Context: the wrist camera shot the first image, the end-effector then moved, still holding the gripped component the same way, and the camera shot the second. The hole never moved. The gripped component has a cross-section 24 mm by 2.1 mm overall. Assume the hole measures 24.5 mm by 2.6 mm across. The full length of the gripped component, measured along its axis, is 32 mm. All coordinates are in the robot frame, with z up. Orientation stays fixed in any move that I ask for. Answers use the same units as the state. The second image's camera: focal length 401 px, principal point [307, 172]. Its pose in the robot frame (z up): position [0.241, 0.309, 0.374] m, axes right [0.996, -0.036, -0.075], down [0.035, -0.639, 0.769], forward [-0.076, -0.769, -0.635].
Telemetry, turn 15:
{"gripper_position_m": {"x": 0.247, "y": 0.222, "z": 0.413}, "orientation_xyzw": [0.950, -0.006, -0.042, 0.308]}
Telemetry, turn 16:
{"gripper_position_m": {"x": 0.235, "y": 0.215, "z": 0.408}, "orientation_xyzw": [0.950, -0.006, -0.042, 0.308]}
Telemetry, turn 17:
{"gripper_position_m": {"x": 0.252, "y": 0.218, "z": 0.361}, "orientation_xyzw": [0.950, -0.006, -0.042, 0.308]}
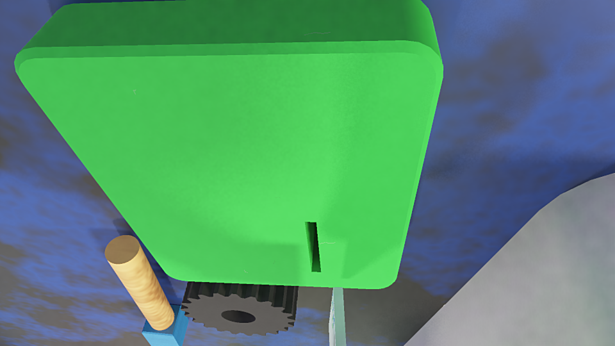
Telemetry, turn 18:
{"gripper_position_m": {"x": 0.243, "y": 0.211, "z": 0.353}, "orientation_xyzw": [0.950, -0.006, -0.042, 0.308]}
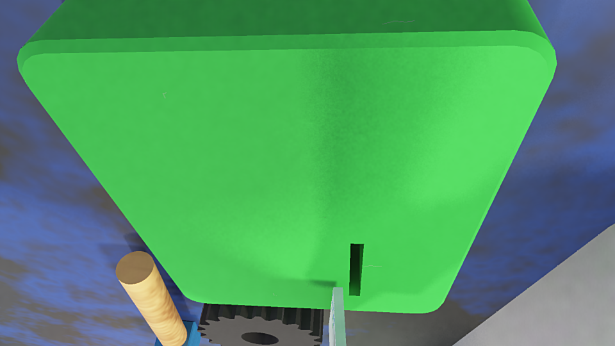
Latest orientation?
[0.950, -0.006, -0.042, 0.308]
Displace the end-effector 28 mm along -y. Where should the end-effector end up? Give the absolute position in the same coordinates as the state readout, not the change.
{"x": 0.243, "y": 0.183, "z": 0.353}
